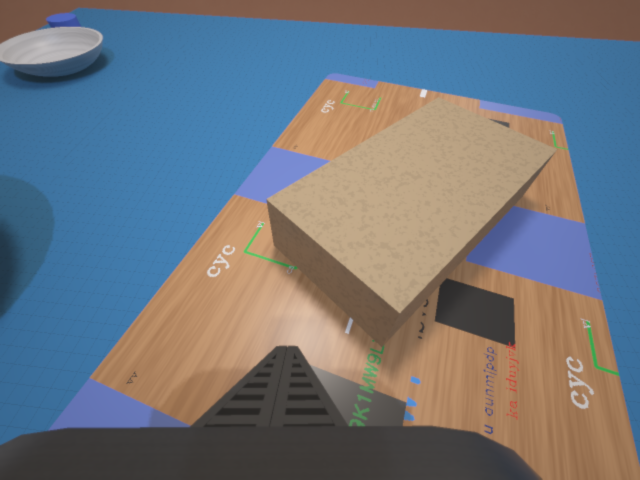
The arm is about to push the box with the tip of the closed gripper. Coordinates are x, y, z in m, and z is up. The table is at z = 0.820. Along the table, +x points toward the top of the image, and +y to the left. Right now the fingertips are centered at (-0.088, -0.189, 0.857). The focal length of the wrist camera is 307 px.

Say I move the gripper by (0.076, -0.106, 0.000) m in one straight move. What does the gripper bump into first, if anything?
The box

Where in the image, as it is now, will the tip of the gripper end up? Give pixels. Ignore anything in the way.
(490, 223)
